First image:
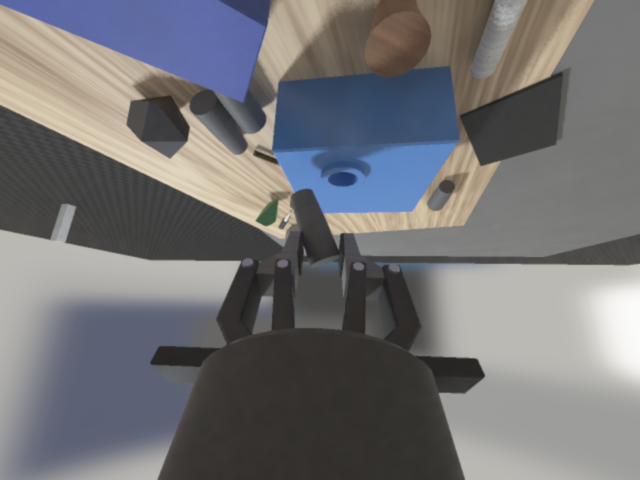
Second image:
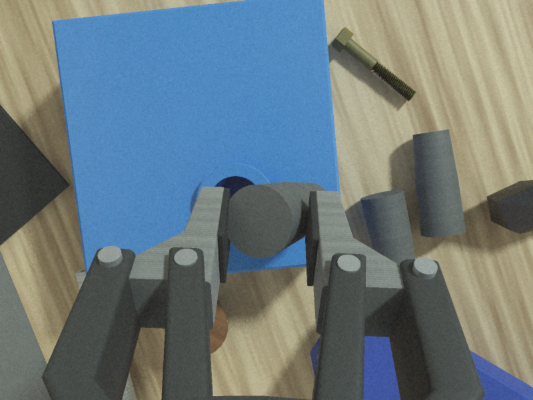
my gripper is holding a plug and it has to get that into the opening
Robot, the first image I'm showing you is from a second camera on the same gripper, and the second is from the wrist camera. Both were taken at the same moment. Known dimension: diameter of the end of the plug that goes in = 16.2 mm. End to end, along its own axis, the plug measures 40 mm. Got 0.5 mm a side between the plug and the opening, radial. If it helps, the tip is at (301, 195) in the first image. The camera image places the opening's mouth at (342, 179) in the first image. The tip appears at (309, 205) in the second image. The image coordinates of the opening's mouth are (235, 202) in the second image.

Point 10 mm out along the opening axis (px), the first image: (342, 195)
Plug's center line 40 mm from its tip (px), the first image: (325, 261)
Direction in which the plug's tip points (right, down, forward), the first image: [-0.33, -0.91, 0.25]
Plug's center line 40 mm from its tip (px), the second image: (257, 221)
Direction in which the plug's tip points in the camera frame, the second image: [0.38, -0.10, 0.92]
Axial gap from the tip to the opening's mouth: 10 mm
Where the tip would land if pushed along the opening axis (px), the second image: (307, 202)
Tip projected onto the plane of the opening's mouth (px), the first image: (302, 179)
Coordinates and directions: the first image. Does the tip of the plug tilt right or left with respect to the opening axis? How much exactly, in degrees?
Left, 21°
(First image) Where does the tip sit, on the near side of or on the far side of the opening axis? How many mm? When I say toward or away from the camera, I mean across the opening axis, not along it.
Far side, 1 mm
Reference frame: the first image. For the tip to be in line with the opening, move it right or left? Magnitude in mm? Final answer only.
Right, 23 mm
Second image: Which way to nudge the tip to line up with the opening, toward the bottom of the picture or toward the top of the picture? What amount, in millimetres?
0 mm
